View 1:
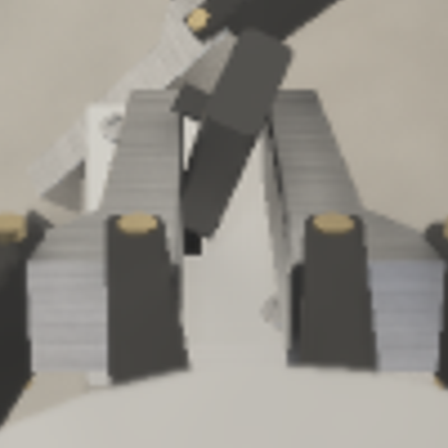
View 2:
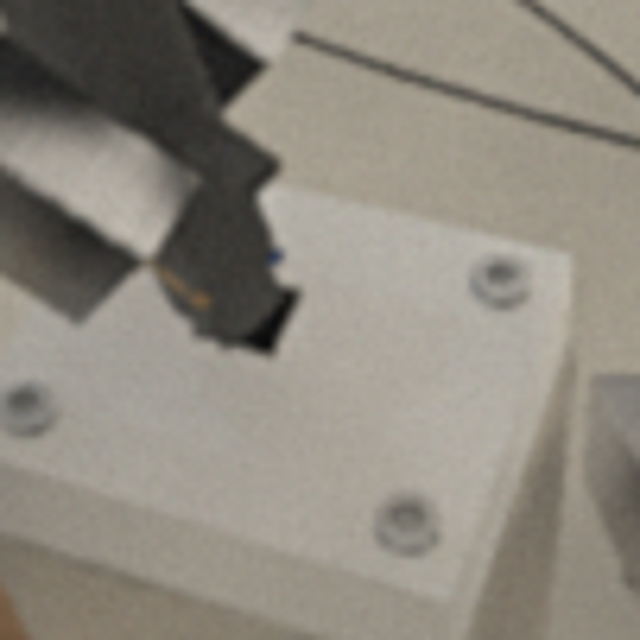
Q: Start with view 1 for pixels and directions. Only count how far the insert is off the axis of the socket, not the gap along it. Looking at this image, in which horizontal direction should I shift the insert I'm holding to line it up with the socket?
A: To the left.
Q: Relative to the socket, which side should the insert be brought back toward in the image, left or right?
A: Left
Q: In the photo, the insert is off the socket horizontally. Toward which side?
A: The right side
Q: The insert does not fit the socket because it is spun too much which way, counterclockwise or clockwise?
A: clockwise
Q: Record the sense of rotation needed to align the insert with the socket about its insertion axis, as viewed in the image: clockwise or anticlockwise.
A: anticlockwise
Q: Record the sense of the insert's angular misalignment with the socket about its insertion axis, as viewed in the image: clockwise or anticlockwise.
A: clockwise
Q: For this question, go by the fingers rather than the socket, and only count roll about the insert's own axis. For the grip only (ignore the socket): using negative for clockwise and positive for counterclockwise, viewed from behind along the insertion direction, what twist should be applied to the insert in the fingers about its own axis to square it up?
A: 23°
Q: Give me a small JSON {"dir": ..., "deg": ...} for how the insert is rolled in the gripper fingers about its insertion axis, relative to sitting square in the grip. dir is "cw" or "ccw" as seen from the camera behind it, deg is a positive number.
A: {"dir": "cw", "deg": 23}
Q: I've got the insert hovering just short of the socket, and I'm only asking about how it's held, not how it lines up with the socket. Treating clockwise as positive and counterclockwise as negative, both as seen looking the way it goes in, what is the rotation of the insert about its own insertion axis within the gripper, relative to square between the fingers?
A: 23°
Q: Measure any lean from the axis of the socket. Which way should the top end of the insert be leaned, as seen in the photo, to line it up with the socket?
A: Left
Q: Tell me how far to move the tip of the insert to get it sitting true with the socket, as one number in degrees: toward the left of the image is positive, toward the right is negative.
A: -6°
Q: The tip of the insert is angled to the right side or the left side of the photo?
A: It is angled to the left side.
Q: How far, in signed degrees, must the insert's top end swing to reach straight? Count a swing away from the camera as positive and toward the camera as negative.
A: +7°
